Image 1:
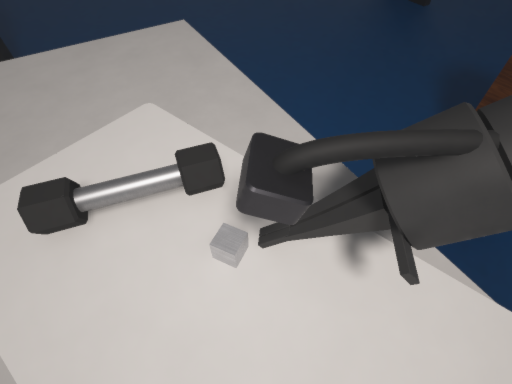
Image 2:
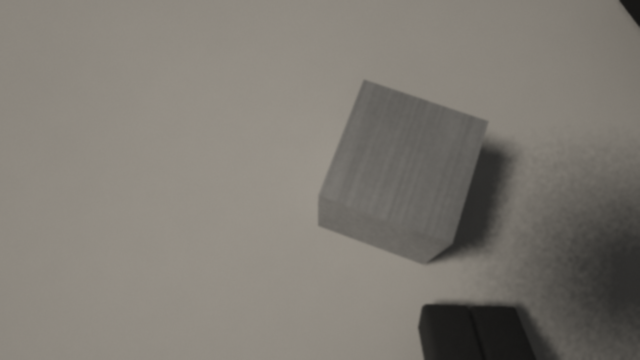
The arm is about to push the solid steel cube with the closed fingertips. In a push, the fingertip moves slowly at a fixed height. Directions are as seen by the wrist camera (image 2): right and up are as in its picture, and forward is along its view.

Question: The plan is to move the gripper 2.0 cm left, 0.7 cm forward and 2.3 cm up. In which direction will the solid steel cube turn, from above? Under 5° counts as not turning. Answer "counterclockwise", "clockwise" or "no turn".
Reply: clockwise
